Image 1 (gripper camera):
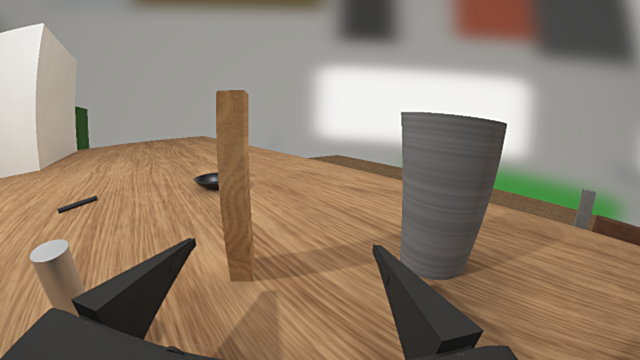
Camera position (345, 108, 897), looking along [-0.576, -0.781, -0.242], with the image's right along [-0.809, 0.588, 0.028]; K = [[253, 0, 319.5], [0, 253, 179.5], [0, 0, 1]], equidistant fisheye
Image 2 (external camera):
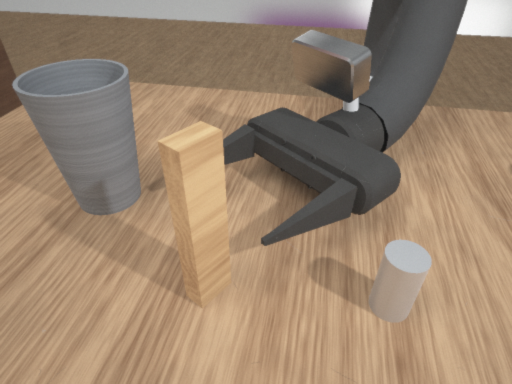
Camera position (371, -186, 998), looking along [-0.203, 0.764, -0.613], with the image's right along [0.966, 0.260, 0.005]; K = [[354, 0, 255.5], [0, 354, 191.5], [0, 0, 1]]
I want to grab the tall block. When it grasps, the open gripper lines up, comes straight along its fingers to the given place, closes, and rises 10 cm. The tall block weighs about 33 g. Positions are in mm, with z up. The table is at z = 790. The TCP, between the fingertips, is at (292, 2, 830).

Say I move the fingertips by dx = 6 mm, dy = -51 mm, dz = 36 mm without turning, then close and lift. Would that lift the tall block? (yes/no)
yes

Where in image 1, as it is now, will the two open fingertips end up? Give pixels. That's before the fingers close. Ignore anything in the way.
(171, 166) and (311, 167)
